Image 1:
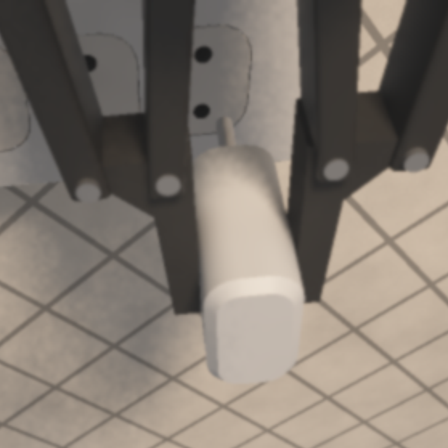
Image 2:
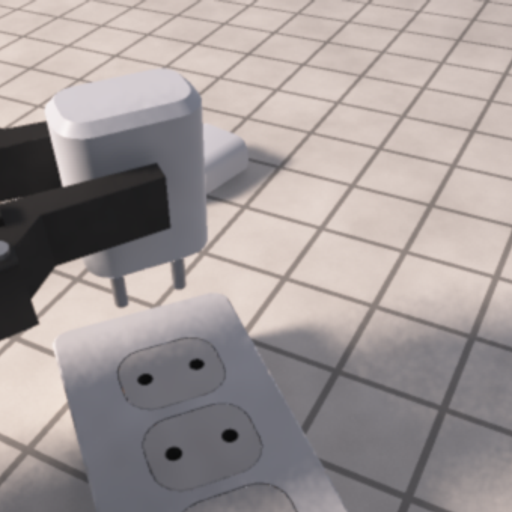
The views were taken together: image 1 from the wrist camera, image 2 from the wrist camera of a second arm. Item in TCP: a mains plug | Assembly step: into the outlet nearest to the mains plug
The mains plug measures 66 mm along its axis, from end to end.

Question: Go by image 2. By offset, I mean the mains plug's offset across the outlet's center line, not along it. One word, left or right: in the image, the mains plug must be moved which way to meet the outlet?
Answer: right

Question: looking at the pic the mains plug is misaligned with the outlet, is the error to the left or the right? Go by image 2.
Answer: to the left

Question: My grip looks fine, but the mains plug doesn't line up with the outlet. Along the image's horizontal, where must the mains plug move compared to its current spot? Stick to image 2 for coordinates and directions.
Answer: To the right of it.

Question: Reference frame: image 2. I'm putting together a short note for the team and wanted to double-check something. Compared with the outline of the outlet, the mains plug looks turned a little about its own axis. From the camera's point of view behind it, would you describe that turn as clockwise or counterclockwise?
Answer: Counterclockwise

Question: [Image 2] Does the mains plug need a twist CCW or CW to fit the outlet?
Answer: It needs a 3.6° twist CW.

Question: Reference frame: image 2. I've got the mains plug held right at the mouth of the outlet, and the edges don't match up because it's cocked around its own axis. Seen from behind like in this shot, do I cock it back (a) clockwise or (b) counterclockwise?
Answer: a

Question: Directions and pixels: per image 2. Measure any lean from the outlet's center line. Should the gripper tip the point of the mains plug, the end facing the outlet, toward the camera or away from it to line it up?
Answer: Toward the camera
